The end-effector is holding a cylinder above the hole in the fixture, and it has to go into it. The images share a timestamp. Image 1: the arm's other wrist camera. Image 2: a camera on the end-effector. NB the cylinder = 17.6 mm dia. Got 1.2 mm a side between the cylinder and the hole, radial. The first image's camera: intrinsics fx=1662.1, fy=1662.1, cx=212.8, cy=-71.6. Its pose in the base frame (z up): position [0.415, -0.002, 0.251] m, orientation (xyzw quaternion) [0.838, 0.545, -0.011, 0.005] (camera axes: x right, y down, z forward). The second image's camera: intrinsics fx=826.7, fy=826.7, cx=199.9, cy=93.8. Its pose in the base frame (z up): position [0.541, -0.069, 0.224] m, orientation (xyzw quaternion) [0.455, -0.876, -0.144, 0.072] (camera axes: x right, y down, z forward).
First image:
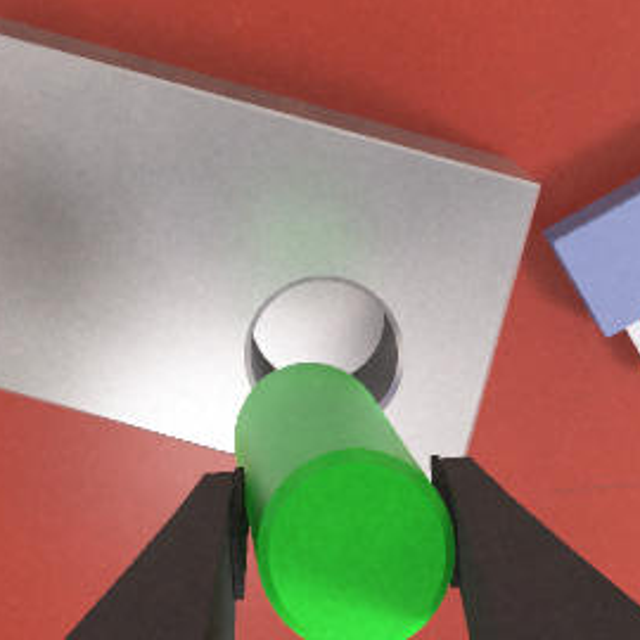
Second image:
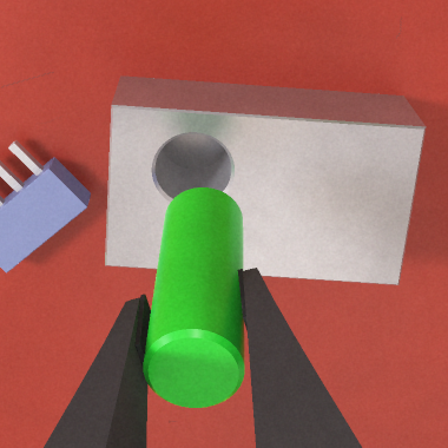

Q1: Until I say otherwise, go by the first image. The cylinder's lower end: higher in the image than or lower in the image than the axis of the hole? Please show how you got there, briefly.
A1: Tip at [308, 437], hole at [324, 356]
Gap along the axis ≈ 31.4 mm
Pushed straight in, it lands at [300, 367]
Its miss has a component of 11.5 px toward the bottom of the picture
Scale that way ≈ 7.39 px/mm
Offset = 11.5 / 7.39 = 1.6 mm
Answer: Lower
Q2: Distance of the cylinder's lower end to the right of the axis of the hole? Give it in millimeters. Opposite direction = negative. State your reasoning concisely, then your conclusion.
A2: Tip at [308, 437], hole at [324, 356]
Gap along the axis ≈ 31.4 mm
Pushed straight in, it lands at [300, 367]
Its miss has a component of 23.3 px to the left
Scale that way ≈ 7.39 px/mm
Offset = 23.3 / 7.39 = 3.2 mm
Answer: -3.2
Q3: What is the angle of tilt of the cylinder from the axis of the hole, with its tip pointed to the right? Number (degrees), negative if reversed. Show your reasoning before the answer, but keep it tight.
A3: Tip at [308, 437]
30 mm back along its center line: [335, 501]
If it were straight, that would be at [318, 529]
The difference has a component of 17.0 px to the right
At about 10.16 px/mm, that's 17.0 / 10.16 = 1.7 mm
Its rear end leans asin(1.7 / 30) = 3° that way, so its tip points to the left
Answer: -3
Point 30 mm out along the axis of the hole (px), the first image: [335, 420]
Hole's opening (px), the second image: [193, 171]
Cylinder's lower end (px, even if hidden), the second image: [203, 218]
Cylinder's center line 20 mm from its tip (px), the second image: [200, 272]
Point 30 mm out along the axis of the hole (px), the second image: [191, 224]
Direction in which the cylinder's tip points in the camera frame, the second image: [0.04, -0.41, 0.91]
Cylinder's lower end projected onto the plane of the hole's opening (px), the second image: [203, 163]
